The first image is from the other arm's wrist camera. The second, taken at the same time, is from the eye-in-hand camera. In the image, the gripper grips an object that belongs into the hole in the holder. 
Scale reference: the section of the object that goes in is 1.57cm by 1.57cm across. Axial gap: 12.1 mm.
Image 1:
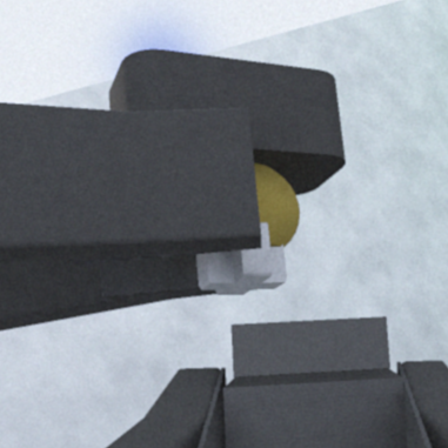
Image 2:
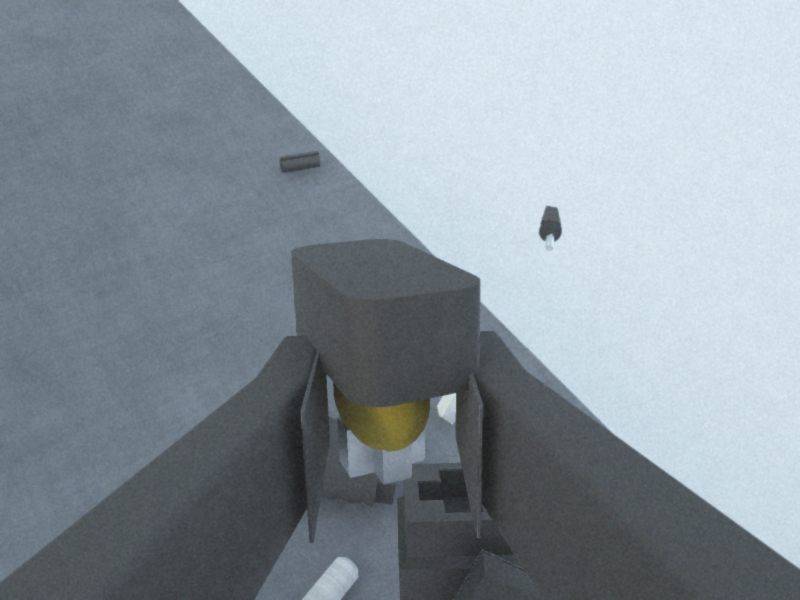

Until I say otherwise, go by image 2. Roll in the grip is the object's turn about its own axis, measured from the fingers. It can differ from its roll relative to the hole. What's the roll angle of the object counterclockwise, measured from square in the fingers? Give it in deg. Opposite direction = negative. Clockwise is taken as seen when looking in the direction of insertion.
+22

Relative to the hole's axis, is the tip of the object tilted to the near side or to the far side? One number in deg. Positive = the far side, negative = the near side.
+3

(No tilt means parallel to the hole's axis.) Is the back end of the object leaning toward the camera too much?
Yes

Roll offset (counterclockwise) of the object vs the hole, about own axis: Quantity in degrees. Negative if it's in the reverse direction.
+22

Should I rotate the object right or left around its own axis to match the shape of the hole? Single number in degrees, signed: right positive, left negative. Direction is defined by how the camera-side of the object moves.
-22

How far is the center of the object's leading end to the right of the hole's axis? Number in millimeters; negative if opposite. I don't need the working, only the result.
-15.7

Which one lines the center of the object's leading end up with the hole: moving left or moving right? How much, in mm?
15.7 mm right

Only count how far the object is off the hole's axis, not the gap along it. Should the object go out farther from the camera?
Yes
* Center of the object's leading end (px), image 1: (243, 286)
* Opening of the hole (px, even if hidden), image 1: (305, 332)
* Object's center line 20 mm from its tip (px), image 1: (233, 185)
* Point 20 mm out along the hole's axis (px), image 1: (298, 217)
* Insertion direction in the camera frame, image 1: [0.06, 0.99, -0.15]
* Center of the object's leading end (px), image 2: (382, 462)
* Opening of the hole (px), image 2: (459, 489)
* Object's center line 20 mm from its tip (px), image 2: (379, 367)
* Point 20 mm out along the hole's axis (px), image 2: (459, 402)
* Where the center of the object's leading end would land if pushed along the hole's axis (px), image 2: (384, 517)
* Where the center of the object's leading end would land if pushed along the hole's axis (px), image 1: (246, 349)
